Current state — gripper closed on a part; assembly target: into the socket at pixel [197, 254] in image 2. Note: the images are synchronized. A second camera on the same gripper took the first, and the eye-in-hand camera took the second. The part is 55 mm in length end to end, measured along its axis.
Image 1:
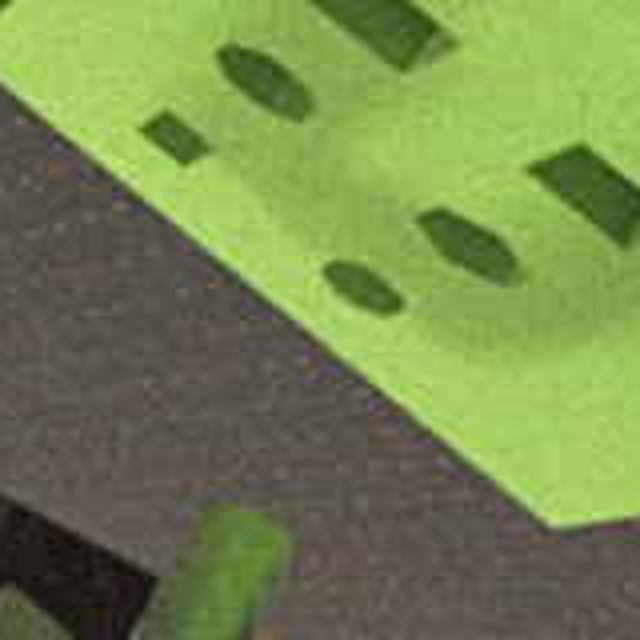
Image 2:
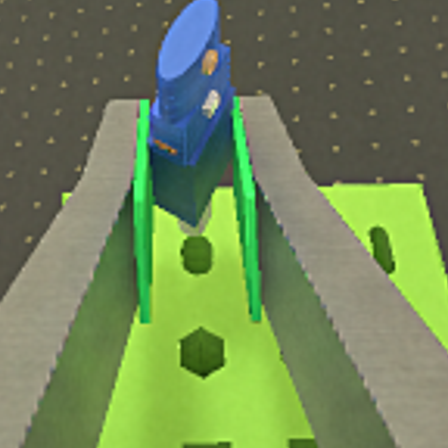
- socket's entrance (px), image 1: [362, 289]
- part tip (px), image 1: [247, 531]
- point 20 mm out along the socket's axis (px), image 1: [209, 531]
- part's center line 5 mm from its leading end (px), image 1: [213, 594]
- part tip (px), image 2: [195, 216]
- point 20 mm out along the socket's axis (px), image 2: [193, 177]
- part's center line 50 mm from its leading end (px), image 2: [189, 57]
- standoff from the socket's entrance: 21 mm
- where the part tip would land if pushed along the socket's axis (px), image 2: [199, 296]
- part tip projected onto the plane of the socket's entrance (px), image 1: [409, 271]

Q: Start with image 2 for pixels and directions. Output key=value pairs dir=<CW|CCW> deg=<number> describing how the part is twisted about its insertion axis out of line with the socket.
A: dir=CW deg=30

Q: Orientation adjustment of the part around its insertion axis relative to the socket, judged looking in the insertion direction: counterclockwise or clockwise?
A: counterclockwise

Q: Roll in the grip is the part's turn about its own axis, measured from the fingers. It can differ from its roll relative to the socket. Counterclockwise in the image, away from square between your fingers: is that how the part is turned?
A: No

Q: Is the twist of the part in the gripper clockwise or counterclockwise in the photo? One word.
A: clockwise

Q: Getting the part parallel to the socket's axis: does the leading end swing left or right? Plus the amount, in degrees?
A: 0°

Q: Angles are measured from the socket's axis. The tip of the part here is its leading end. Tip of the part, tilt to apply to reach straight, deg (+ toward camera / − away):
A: 15°

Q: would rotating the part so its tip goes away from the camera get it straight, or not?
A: no

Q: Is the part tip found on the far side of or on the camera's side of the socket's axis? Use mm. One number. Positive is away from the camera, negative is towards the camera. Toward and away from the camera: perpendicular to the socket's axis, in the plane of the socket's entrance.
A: -8

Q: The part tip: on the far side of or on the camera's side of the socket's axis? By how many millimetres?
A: camera's side, 8 mm
